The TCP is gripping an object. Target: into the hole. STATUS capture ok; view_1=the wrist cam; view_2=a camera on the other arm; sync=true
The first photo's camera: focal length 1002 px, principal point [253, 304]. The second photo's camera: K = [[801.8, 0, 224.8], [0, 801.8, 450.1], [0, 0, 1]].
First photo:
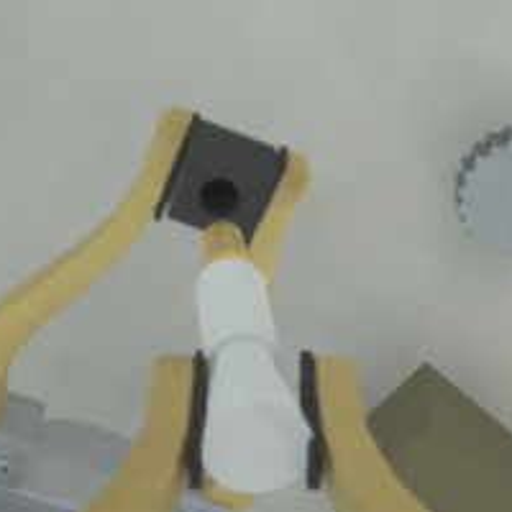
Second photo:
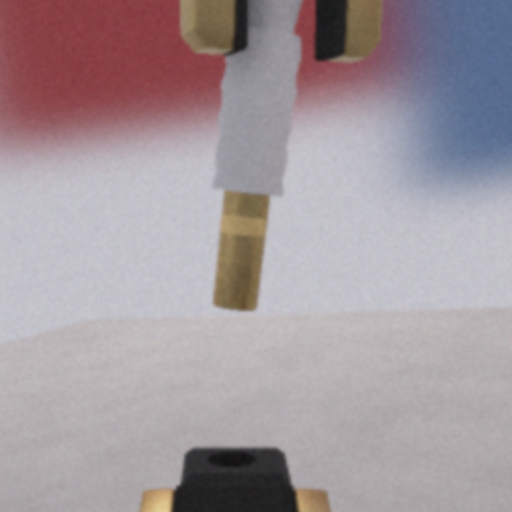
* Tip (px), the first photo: [222, 239]
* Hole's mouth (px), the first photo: [219, 197]
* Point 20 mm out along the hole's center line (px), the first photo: [216, 242]
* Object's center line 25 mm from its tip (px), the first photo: [235, 318]
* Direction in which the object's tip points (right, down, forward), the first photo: [-0.10, -0.50, 0.86]
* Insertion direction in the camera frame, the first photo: [0.00, -0.47, 0.88]
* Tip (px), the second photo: [234, 307]
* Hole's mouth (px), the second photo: [232, 459]
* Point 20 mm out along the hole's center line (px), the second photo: [232, 330]
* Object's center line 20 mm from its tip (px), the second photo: [250, 165]
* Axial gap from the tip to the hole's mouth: 2.3 cm
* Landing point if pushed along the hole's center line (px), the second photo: [234, 454]
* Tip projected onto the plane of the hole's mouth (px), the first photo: [225, 188]
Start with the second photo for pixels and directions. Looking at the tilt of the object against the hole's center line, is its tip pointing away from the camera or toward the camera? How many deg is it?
Away, 0.4°
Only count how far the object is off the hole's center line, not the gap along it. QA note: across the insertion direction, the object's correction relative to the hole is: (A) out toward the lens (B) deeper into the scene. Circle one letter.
A
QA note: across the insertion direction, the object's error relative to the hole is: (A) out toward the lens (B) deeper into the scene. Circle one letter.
B
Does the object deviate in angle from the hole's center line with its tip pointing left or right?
Left
